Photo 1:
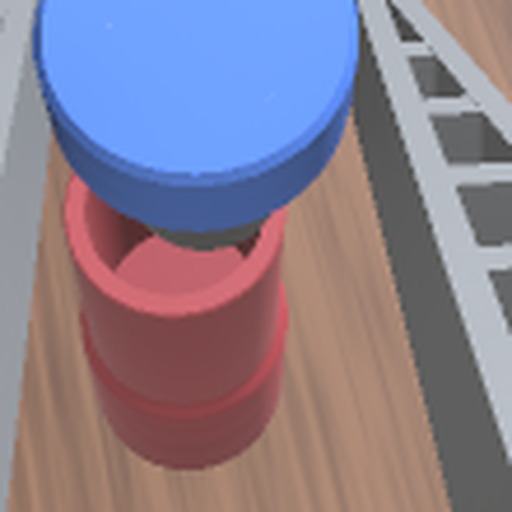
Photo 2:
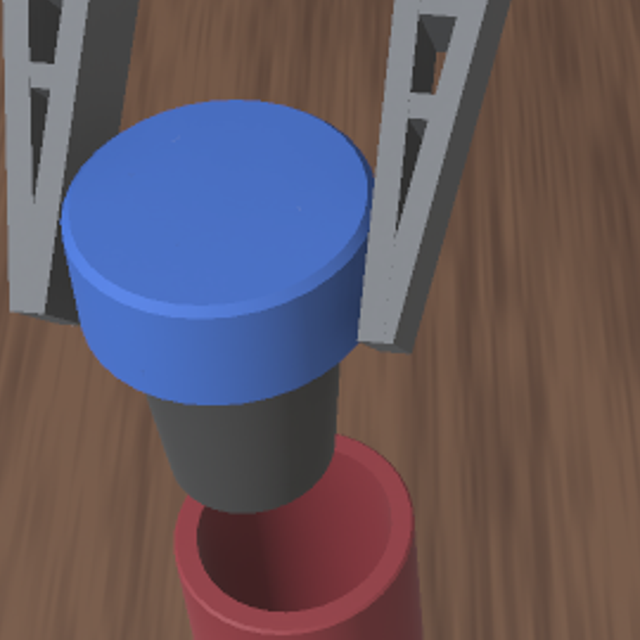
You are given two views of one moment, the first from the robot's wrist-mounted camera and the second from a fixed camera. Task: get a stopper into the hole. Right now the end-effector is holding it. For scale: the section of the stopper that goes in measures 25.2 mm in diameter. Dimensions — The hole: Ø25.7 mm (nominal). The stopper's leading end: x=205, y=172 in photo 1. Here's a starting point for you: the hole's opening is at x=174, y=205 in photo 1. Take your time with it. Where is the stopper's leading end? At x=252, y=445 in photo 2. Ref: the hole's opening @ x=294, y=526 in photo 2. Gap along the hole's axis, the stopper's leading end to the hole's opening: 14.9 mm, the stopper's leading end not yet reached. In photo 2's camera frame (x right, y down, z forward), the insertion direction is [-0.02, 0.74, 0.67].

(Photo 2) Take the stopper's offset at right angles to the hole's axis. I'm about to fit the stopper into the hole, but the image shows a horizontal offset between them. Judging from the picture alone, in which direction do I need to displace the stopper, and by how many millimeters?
Right, 4 mm.

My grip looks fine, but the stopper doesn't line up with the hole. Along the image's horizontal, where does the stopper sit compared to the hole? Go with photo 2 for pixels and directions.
To the left of it.

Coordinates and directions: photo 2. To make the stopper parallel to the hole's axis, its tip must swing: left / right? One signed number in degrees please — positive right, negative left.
+1

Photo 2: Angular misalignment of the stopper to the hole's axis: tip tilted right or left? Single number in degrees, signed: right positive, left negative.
-1

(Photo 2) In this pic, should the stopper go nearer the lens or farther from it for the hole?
Nearer

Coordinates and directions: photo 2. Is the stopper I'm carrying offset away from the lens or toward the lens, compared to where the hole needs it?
It's offset away from the lens.

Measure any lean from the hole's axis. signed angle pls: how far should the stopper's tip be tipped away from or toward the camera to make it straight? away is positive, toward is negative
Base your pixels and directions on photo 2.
+2°

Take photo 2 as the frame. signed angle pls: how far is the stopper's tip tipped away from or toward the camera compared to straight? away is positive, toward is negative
-2°
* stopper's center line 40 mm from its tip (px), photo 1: x=196, y=43
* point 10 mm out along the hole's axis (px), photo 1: x=172, y=177
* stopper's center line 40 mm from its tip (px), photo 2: x=223, y=224
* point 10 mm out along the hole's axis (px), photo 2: x=288, y=481
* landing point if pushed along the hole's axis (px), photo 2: x=264, y=512
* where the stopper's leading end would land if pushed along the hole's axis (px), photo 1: x=206, y=214

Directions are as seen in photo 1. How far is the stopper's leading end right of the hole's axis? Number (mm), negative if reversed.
+4
